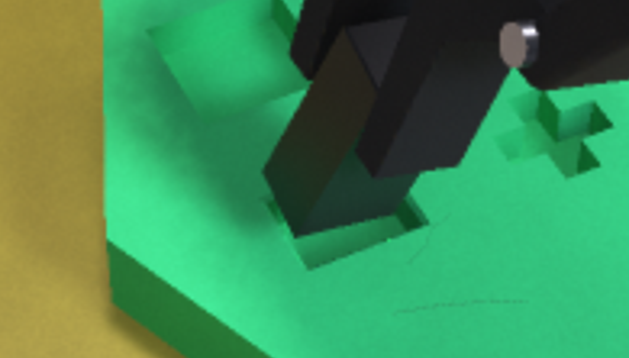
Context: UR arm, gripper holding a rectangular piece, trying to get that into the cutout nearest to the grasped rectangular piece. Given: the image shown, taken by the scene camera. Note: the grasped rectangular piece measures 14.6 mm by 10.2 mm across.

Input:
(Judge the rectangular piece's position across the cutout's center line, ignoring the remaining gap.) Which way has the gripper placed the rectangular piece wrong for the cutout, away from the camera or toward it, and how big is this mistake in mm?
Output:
Toward the camera, 1.5 mm.
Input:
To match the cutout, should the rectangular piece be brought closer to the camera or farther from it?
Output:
Farther
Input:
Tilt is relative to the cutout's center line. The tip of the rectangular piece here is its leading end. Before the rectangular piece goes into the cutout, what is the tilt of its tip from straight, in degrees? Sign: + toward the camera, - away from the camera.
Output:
-6°
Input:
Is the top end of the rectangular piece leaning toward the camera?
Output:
Yes
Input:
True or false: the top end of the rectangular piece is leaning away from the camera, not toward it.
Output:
False
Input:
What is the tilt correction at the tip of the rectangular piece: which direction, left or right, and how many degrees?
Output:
Right, 18°
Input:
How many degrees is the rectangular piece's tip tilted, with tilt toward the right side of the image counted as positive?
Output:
-18°
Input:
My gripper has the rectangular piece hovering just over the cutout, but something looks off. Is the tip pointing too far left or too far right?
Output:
Too far left.
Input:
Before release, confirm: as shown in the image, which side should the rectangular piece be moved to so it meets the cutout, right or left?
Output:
Right
